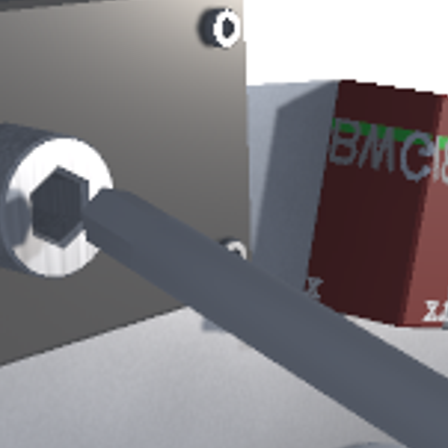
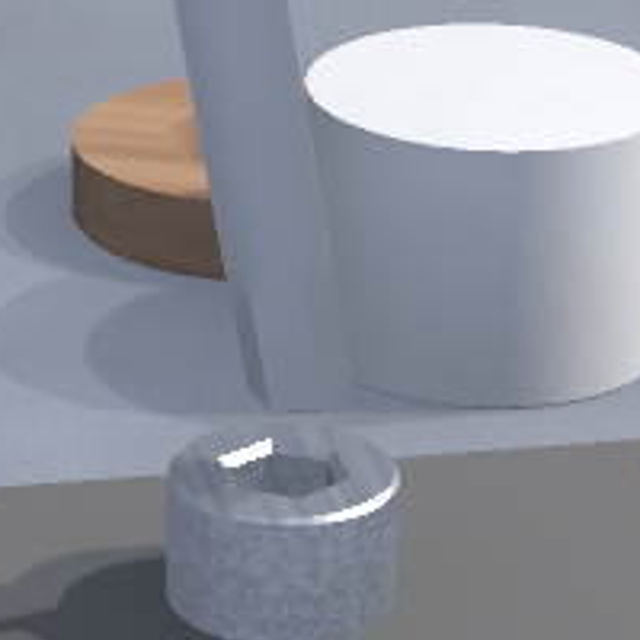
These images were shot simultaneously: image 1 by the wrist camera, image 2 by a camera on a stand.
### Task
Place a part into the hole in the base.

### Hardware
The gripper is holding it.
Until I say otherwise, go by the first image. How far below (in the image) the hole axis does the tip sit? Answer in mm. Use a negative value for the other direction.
-0.3
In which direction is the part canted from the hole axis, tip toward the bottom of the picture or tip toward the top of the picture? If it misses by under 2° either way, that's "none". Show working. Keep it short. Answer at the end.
Tip at (106, 214)
30 mm back along its center line: (280, 322)
If it were straight, that would be at (330, 266)
The difference has a component of 64.9 px toward the bottom of the picture
At about 10.7 px/mm, that's 64.9 / 10.7 = 6.1 mm
Its rear end leans asin(6.1 / 30) = 12° that way, so its tip points toward the top of the picture
Answer: Up
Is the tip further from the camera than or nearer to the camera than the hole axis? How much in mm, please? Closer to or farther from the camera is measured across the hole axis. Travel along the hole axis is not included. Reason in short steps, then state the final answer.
The first image: tip at (106, 214), hole at (61, 207)
The second image: tip at (300, 389), hole at (284, 468)
Let g be the gap along the axis, d the offset away from the first image's camera, and s the offset downward in the first image
s ≈ -0.3 mm
In the first image it looks 4.5 mm out along the axis: 0.67 g + 0.74 d = 4.5
In the second image it looks 5.2 mm out along the axis: 0.9 g - 0.06 d - 0.43 s = 5.2
Solving: g = 5.7 mm, d = 0.9 mm
Answer: Further, 0.9 mm
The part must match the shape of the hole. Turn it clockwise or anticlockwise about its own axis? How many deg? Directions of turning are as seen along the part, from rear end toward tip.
Clockwise, 14°
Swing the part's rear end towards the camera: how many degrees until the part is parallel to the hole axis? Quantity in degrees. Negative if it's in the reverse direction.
-8
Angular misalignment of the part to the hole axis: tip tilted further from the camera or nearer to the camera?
Further
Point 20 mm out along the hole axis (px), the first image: (201, 240)
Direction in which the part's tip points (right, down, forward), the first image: [-0.69, -0.40, 0.60]
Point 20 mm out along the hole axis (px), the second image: (290, 183)
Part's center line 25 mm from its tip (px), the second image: (240, 57)
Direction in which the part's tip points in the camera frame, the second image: [0.16, 0.79, 0.59]
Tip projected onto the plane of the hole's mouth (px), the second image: (298, 467)
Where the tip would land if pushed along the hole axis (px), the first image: (68, 206)
